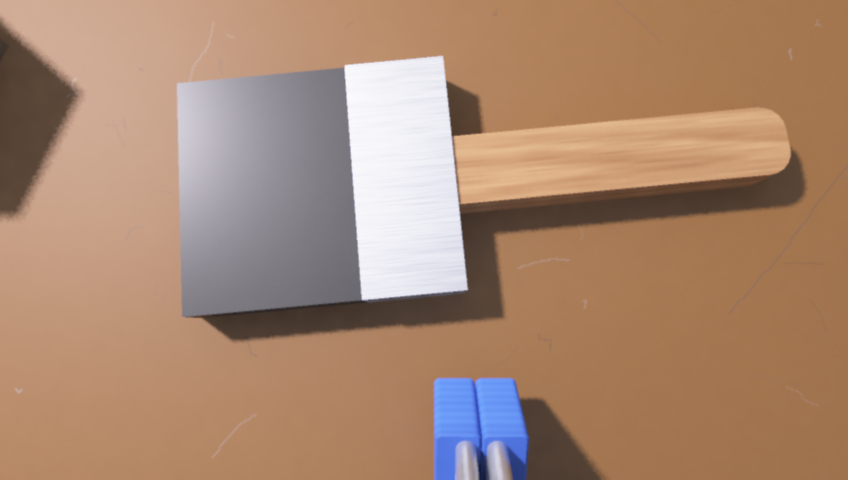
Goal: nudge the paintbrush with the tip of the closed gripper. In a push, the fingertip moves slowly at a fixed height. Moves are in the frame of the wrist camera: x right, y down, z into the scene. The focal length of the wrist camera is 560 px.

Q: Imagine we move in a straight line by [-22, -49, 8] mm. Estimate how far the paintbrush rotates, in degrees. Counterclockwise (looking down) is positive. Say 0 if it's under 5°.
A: -10
